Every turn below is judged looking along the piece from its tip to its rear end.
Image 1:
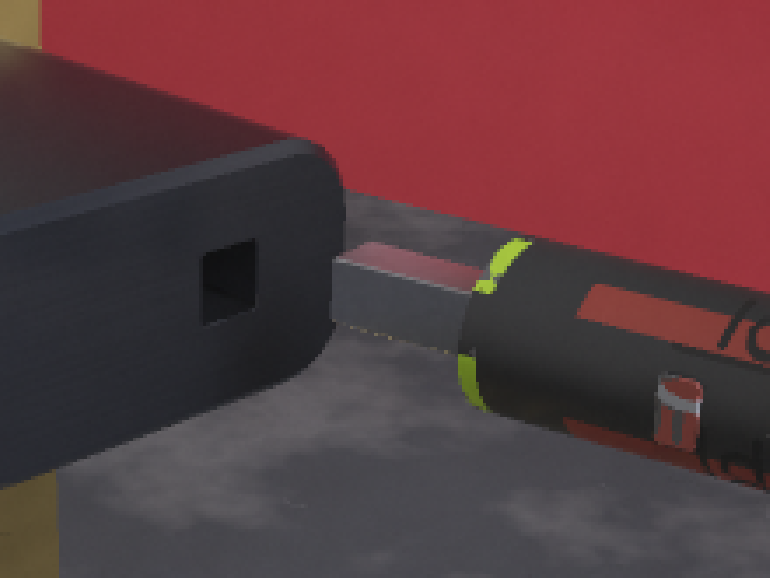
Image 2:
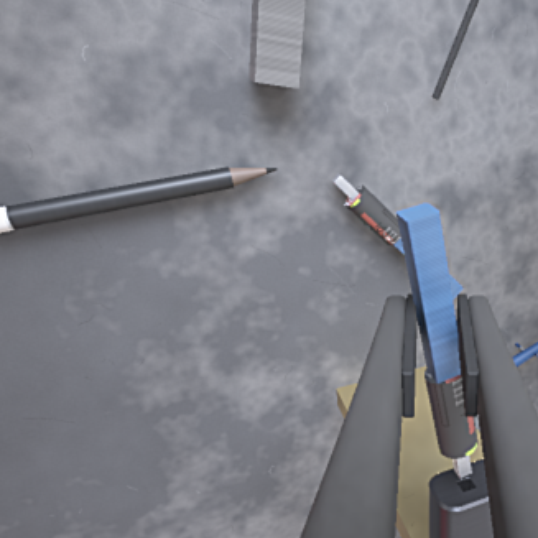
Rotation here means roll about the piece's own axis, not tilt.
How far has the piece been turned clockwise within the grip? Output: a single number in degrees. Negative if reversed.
23
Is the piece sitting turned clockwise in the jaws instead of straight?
Yes
